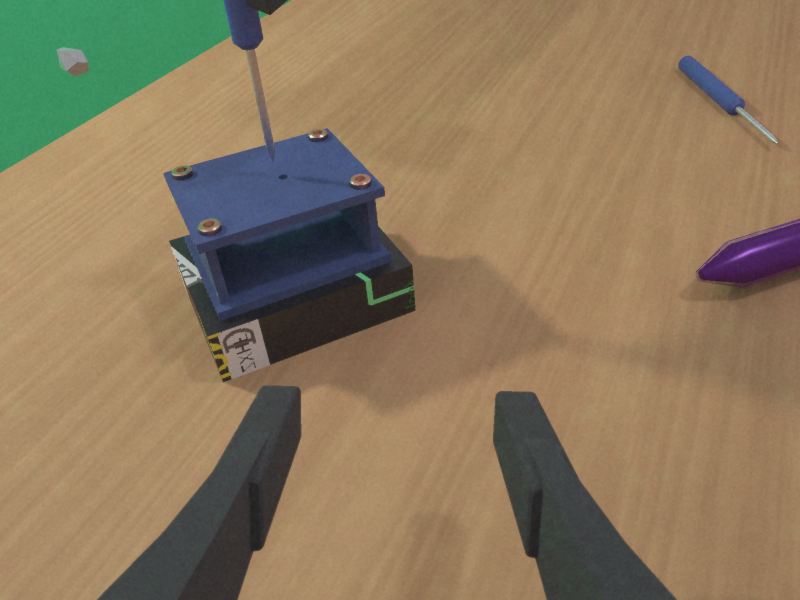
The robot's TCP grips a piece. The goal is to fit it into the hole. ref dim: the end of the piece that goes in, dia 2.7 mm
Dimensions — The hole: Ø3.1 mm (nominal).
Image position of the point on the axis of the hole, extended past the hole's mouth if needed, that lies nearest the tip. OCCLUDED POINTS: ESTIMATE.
[280, 163]
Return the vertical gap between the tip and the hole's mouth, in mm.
4.9
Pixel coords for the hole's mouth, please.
[283, 176]
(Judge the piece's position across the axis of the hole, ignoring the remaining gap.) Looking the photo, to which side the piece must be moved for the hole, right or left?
Right
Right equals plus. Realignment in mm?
2.1 mm
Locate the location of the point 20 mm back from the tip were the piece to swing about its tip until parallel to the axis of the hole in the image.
[260, 101]
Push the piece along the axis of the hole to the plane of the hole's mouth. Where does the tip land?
[276, 175]
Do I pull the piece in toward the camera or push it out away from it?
Pull it in toward the camera, 2.0 mm.
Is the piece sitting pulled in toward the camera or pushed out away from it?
Pushed out away from the camera, 2.0 mm.
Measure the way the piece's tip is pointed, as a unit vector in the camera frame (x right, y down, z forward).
[0.07, 0.77, 0.64]
